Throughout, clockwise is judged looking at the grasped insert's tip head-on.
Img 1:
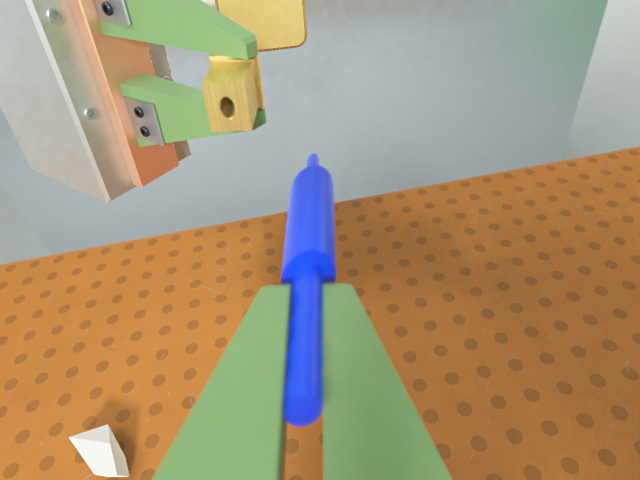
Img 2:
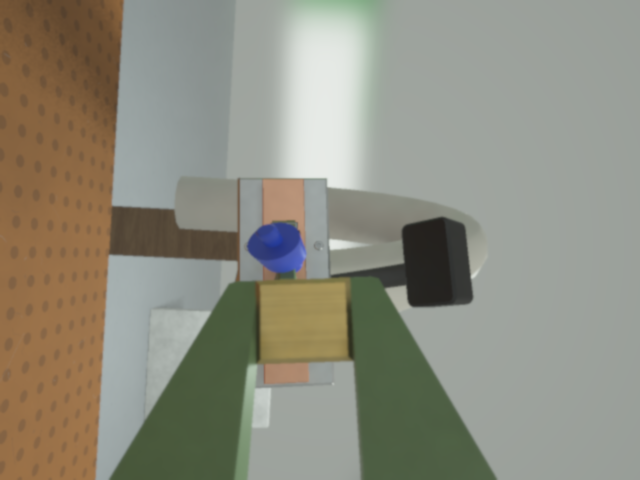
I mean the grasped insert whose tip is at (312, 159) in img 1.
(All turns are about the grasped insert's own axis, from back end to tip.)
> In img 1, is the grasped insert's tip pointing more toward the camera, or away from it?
away
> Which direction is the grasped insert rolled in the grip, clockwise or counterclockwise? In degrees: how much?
counterclockwise, 16.0 degrees
